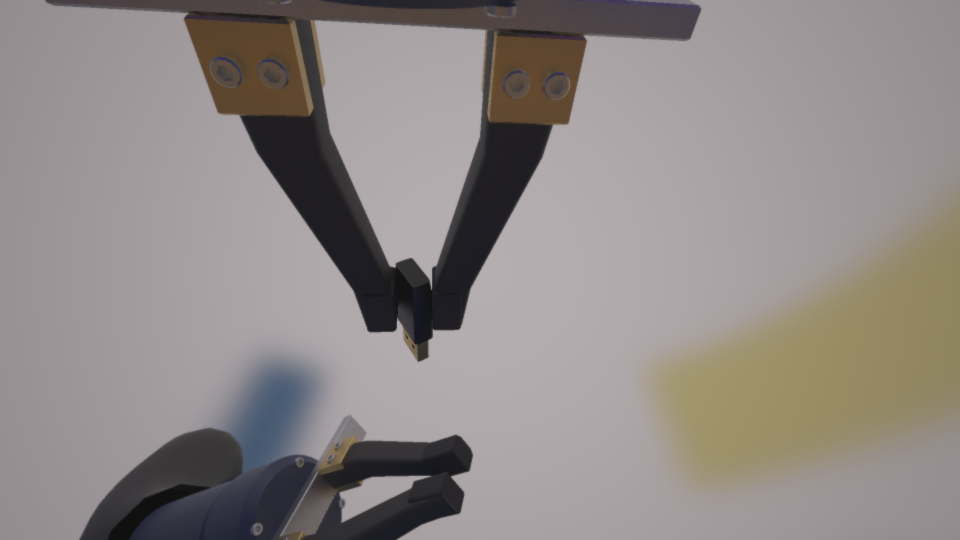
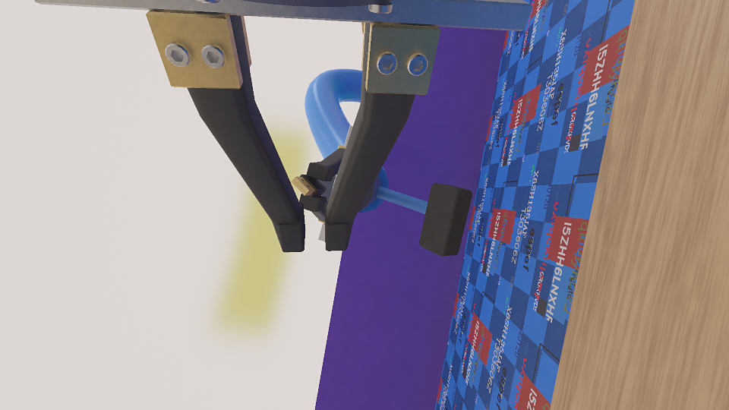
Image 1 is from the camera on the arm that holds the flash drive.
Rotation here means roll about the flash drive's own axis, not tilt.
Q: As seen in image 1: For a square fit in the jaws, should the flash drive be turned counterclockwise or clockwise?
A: clockwise
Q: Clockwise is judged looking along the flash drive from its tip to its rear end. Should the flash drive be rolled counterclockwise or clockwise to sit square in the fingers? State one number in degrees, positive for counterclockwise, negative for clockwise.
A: 28
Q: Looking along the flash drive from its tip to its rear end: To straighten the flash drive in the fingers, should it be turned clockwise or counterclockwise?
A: counterclockwise
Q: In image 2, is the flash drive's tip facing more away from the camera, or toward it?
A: toward
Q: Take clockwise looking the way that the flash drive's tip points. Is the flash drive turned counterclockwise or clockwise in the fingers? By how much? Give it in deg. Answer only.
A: 28° counterclockwise
